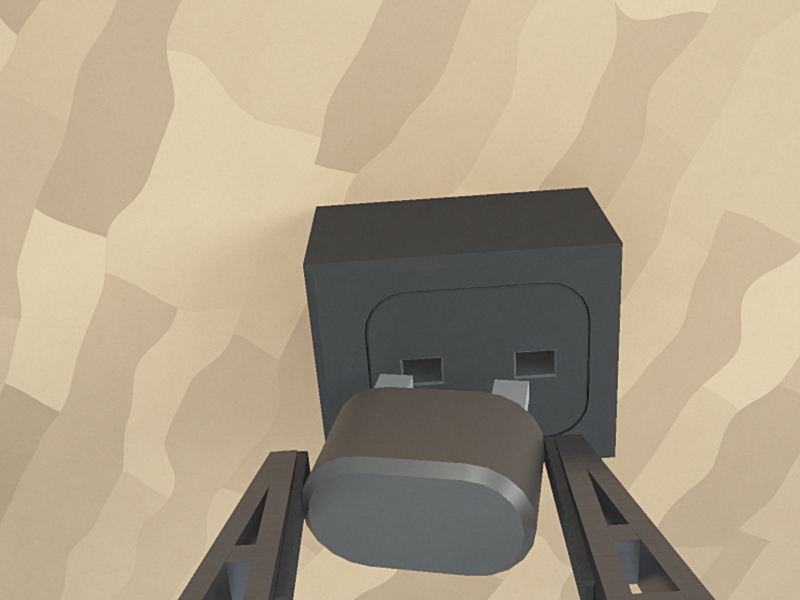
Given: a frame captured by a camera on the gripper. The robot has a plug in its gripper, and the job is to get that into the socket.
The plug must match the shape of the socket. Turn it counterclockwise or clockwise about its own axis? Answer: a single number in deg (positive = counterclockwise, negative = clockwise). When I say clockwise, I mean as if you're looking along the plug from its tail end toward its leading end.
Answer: +0.5

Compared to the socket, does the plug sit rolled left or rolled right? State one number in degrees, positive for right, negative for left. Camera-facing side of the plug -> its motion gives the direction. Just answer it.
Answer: +0.5

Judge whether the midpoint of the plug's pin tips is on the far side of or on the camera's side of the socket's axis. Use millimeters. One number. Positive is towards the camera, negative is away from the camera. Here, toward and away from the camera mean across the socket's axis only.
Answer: 0

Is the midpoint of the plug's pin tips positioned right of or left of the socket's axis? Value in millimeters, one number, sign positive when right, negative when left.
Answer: -5

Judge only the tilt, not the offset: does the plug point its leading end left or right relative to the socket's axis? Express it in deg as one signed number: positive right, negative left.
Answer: +12.1

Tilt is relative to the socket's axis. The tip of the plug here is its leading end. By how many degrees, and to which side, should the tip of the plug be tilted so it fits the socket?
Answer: 12.1° to the left

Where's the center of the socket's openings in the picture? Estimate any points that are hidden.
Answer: (478, 368)

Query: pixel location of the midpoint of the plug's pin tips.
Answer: (454, 385)

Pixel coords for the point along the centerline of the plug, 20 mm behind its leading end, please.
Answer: (436, 445)

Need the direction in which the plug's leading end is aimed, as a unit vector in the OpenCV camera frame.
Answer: [0.20, -0.42, 0.88]

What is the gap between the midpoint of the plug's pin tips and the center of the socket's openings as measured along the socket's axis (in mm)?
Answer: 5

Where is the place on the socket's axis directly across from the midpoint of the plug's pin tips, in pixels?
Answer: (481, 380)

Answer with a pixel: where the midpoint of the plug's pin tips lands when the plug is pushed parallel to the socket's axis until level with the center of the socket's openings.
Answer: (452, 373)

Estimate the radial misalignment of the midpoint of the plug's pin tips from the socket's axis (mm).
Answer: 5
